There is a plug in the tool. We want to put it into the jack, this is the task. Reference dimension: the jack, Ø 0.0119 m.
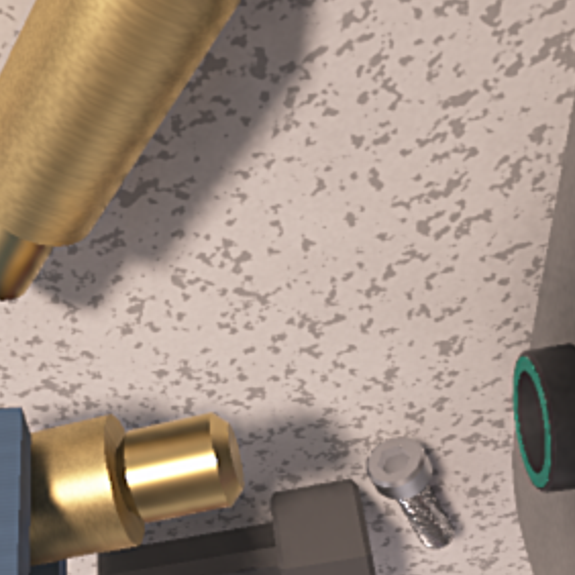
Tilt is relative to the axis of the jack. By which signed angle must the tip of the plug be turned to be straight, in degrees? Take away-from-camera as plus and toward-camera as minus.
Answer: +6°

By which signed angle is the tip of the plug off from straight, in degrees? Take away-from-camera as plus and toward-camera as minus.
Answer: -6°

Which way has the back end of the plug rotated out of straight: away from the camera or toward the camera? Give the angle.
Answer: Away from the camera, 6°

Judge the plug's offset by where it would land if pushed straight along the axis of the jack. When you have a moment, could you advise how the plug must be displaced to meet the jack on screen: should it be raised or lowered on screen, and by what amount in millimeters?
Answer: Lowered, 0.8 mm

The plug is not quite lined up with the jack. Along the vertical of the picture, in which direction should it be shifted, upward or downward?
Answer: Downward

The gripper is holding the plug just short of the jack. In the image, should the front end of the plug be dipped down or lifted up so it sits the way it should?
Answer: down

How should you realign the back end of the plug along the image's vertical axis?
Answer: Tilt it up
